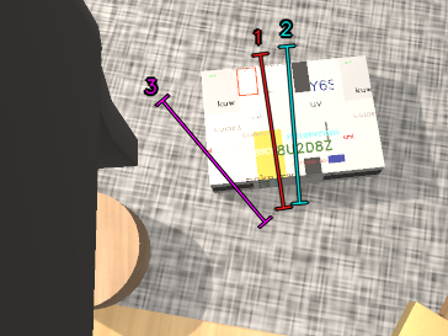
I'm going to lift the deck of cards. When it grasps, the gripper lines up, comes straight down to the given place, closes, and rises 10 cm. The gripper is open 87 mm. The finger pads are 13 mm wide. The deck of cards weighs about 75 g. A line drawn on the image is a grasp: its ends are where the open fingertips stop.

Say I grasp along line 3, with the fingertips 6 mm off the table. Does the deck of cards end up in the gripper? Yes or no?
No
